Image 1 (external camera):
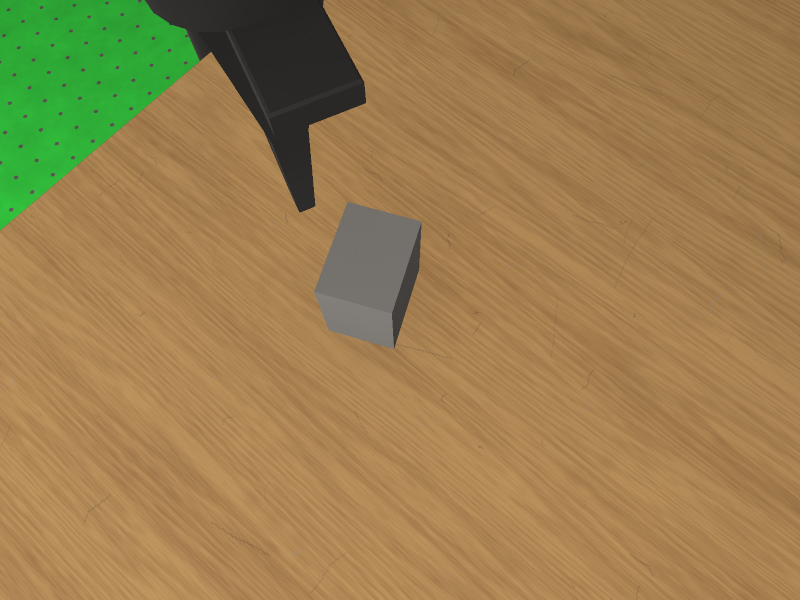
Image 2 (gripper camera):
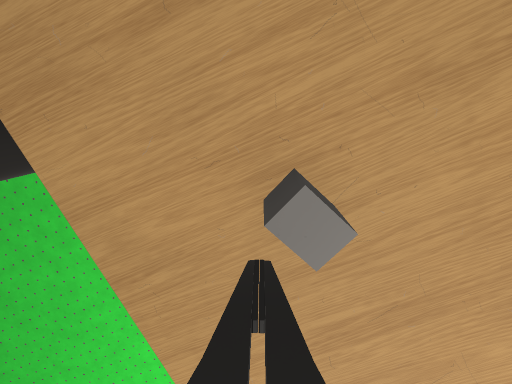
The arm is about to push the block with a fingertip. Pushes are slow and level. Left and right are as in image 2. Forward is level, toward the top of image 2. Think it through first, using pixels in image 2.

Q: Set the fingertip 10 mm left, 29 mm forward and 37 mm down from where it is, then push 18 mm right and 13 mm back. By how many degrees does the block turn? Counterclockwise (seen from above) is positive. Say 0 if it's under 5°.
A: Center of mass: [304, 214]
Path: [243, 186] to [273, 208]
Looking along the push, its line passes 9 mm right of the center of mass.
Pushing on the right turns it counterclockwise.
Answer: 13
